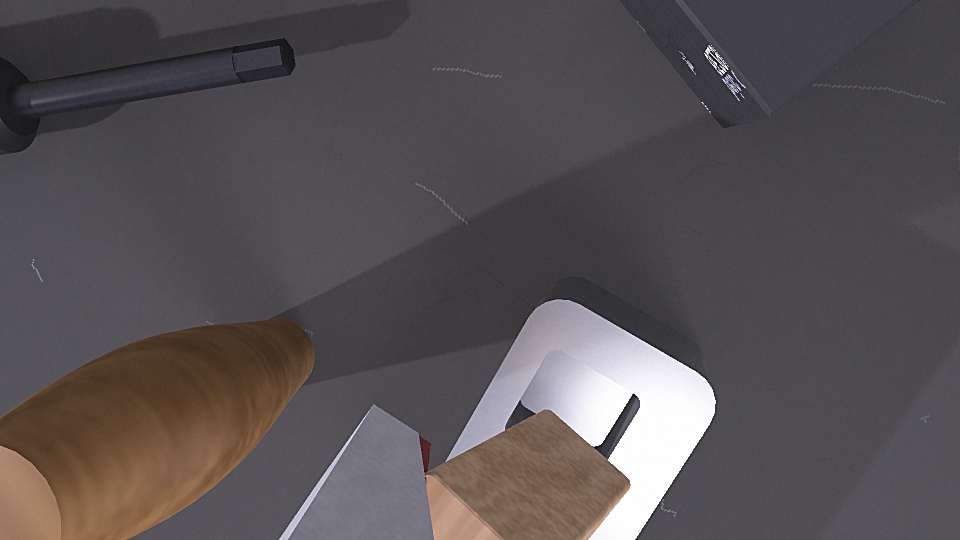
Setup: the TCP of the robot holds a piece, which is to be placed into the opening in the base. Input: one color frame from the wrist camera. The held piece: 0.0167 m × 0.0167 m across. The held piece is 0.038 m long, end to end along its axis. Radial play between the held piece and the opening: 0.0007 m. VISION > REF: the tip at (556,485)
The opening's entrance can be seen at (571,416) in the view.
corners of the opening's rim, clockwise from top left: (551,345), (645,400), (591,486), (500,432)
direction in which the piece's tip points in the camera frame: [0.40, -0.03, 0.92]
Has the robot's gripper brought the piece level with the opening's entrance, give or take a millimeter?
no
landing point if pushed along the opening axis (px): (570,435)
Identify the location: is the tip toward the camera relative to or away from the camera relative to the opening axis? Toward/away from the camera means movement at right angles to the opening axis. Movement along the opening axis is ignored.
away
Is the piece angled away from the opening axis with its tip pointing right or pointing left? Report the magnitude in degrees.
right, 14 degrees
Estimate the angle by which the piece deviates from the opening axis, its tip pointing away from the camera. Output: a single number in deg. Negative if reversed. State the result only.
2
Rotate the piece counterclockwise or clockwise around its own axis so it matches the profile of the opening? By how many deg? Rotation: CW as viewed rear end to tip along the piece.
counterclockwise, 6 degrees
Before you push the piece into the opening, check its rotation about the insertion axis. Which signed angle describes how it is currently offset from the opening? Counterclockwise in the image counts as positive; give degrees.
-6°
